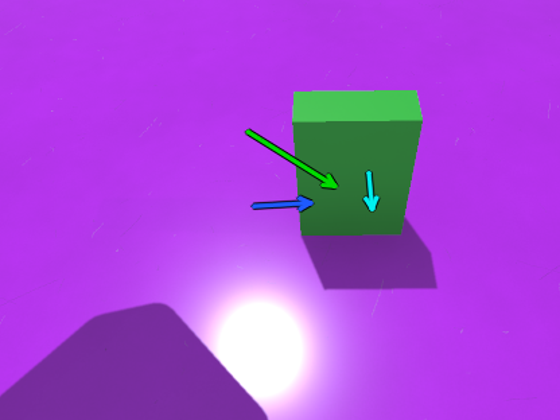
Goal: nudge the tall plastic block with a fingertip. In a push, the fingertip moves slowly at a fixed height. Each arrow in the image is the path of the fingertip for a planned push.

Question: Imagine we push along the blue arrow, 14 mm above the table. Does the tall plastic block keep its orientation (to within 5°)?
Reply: Yes.
